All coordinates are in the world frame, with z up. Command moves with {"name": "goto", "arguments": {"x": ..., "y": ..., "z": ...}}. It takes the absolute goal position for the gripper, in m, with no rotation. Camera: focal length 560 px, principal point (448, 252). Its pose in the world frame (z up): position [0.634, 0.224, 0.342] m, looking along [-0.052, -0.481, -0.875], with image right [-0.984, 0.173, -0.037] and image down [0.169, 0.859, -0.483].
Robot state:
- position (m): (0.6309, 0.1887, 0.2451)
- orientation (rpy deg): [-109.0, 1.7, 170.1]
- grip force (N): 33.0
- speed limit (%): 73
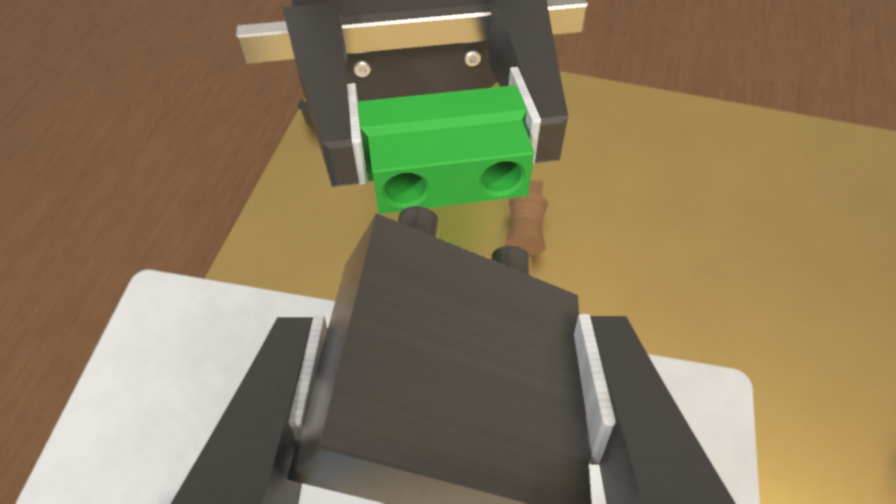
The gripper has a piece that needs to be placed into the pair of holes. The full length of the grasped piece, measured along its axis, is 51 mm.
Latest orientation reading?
[-109.0, 1.7, 170.1]
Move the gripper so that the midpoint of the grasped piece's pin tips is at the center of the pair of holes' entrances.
{"name": "goto", "arguments": {"x": 0.6308, "y": 0.1750, "z": 0.2447}}
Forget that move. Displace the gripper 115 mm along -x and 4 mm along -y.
{"name": "goto", "arguments": {"x": 0.5159, "y": 0.1847, "z": 0.2451}}
